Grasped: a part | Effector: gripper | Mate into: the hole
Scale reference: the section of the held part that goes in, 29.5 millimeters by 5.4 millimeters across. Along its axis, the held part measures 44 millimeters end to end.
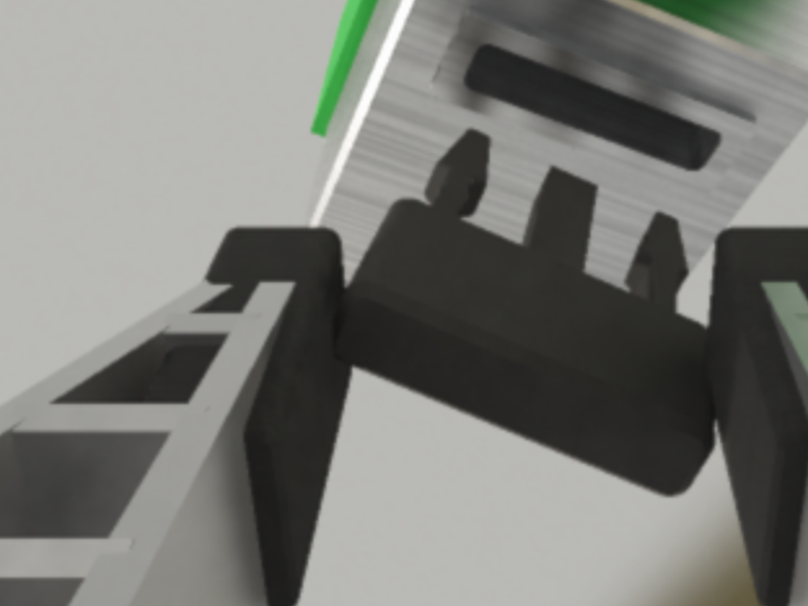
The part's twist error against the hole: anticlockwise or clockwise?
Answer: The twist error is anticlockwise.
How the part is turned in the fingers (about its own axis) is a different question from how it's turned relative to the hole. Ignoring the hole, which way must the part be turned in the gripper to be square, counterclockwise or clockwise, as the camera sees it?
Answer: It must be turned counterclockwise in the gripper.
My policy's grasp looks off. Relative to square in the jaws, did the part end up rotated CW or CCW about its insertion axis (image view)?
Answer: CW
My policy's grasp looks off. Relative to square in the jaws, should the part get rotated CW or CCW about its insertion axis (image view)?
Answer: CCW
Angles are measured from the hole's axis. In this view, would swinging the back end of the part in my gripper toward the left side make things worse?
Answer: Yes
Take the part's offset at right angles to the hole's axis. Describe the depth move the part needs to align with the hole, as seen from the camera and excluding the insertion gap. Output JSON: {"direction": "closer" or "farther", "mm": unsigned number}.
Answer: {"direction": "closer", "mm": 7}
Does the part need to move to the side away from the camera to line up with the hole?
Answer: No
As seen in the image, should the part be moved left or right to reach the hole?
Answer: Right
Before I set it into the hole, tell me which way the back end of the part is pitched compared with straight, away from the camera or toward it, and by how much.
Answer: Toward the camera by 18°
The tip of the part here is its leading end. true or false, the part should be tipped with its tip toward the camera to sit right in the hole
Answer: true
